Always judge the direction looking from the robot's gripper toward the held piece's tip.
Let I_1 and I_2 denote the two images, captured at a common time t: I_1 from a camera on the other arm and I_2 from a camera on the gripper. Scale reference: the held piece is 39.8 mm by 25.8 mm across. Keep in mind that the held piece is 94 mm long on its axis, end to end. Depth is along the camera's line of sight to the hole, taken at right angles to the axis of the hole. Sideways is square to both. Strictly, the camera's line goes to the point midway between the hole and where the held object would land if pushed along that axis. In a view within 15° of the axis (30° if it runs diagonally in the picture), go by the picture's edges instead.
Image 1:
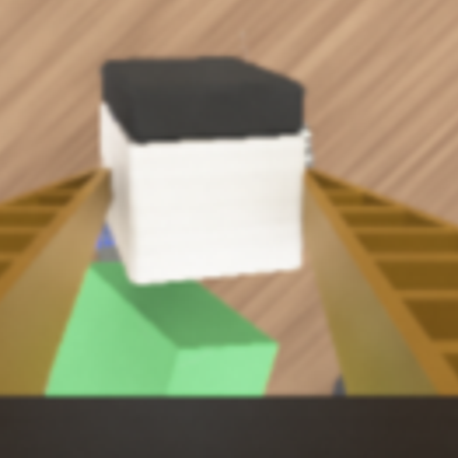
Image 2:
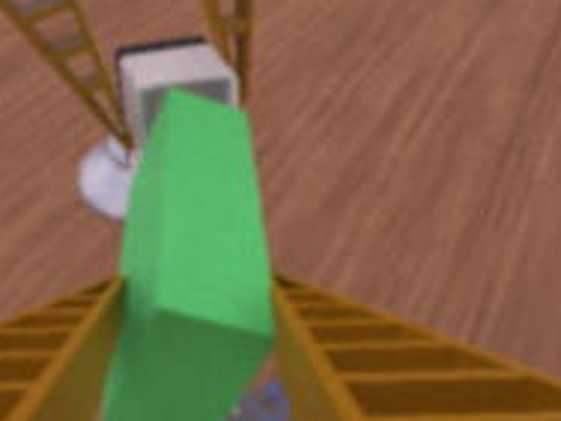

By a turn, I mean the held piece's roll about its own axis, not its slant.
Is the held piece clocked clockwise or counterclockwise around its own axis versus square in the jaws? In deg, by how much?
Clockwise, 22 deg
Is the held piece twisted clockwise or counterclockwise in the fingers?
Clockwise
